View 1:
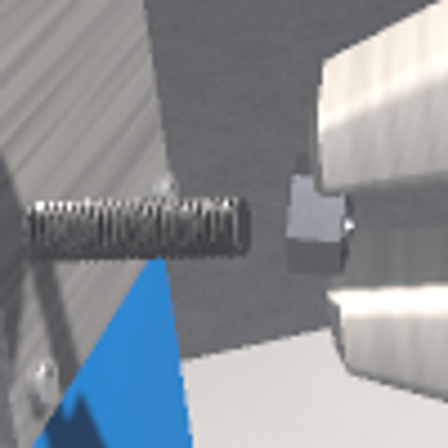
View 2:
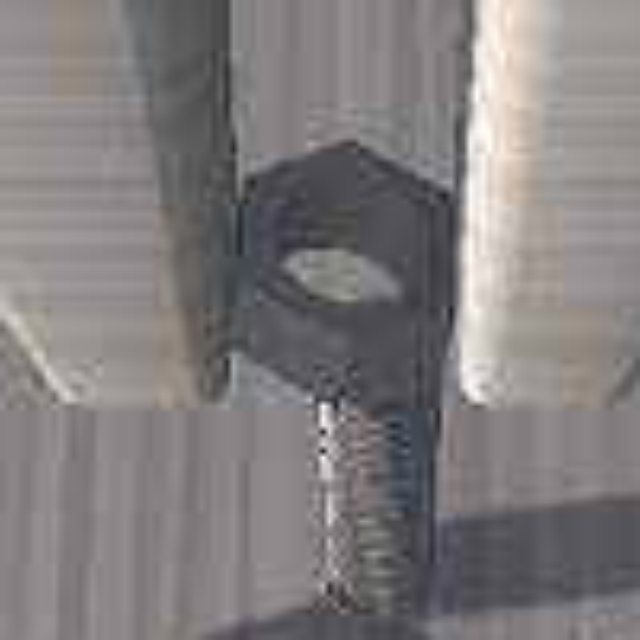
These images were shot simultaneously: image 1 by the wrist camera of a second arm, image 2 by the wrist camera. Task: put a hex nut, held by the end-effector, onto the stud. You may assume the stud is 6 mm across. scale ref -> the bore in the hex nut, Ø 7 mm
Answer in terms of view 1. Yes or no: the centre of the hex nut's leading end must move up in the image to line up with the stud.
No
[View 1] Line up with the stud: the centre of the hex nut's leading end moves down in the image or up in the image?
Down
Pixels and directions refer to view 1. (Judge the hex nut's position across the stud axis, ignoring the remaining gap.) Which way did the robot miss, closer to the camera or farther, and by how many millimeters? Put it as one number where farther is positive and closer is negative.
-2.5 mm
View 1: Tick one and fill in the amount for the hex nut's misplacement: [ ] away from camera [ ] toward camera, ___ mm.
Toward camera, 2.5 mm
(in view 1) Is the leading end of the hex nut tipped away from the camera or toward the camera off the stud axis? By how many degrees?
Toward, 6°
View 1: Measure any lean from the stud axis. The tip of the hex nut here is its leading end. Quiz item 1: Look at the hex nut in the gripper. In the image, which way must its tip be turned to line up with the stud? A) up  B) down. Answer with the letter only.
B
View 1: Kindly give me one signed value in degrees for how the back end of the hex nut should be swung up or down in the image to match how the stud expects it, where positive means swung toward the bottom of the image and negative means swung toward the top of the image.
-7°
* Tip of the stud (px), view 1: (244, 226)
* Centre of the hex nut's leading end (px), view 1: (292, 211)
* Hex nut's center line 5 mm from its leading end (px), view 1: (347, 216)
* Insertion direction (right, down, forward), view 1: [-0.95, 0.04, 0.30]
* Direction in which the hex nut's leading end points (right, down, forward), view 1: [-0.98, -0.09, 0.20]
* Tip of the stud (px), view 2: (381, 345)
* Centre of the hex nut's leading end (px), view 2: (334, 311)
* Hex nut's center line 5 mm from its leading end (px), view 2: (351, 239)
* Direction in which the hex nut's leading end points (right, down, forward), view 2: [-0.15, 0.43, 0.89]
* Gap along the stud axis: 5.2 mm
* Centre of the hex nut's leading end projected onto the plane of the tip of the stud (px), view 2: (334, 378)
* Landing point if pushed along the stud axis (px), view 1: (237, 213)
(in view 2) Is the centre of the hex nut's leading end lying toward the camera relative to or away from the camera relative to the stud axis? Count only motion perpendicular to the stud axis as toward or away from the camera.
Toward
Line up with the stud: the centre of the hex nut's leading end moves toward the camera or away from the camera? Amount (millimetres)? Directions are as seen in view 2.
Away, 1.8 mm
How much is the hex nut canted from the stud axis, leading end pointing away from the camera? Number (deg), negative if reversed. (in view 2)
-3
